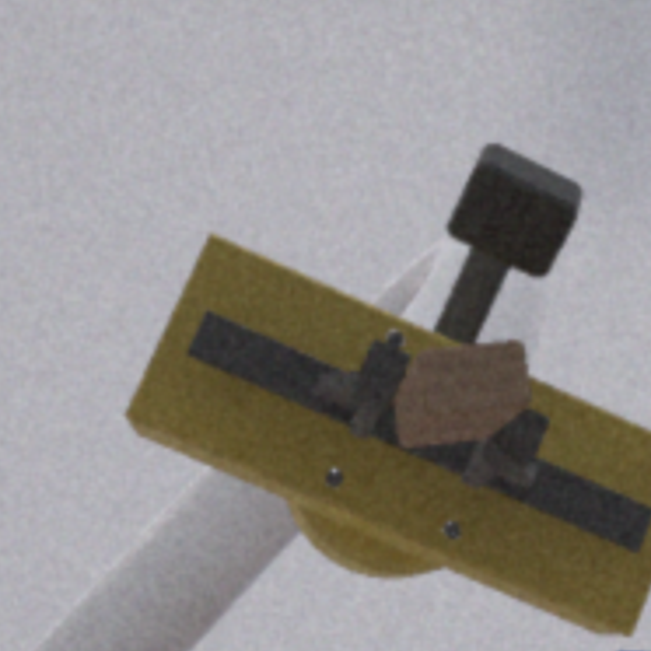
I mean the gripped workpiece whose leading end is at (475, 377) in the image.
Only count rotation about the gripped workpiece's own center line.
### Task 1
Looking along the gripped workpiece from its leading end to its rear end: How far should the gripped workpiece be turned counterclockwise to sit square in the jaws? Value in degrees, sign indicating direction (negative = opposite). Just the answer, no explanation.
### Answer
-31

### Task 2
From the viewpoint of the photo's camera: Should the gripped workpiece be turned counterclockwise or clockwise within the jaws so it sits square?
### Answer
Clockwise

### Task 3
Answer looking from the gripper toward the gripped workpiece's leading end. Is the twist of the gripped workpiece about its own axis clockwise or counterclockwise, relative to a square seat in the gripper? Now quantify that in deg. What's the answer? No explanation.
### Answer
31 degrees clockwise
